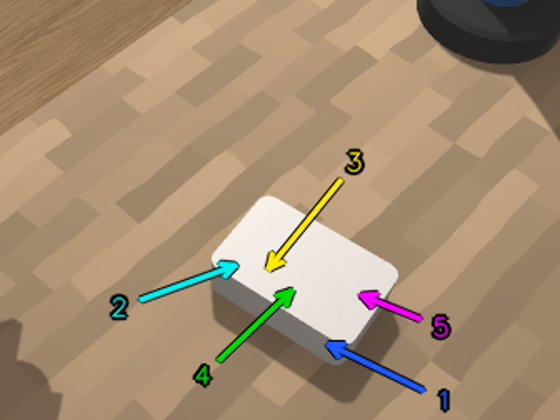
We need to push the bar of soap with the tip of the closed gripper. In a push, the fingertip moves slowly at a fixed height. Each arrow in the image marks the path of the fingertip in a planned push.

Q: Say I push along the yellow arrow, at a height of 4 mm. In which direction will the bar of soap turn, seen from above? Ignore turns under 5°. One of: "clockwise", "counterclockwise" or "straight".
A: counterclockwise
